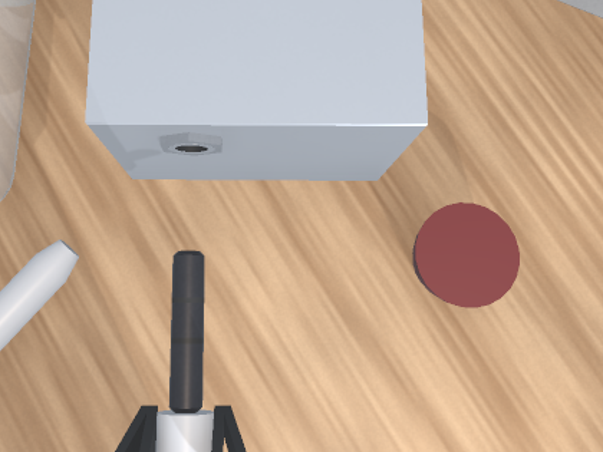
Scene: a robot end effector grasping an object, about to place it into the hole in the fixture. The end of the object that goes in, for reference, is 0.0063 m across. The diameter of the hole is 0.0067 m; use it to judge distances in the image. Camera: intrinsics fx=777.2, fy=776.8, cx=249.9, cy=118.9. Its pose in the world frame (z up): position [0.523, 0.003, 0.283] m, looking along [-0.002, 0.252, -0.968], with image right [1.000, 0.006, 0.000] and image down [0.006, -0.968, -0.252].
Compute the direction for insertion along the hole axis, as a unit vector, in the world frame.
[0.00, 1.00, 0.00]

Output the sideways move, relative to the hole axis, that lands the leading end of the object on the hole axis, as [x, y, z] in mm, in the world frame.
[0.0, 0.0, 0.2]

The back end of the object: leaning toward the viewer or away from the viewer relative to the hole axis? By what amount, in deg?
0°

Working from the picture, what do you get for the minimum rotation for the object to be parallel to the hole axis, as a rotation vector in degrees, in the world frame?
[0, 0, 0]
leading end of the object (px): (188, 251)
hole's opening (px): (191, 148)
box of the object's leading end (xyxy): [177, 250, 200, 252]
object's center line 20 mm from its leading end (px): (186, 356)
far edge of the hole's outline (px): (191, 152)
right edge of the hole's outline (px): (207, 149)
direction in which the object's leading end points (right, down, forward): [0.00, -0.97, 0.26]
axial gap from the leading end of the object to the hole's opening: 20.8 mm
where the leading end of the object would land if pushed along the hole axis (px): (191, 148)
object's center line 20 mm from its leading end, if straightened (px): (186, 356)
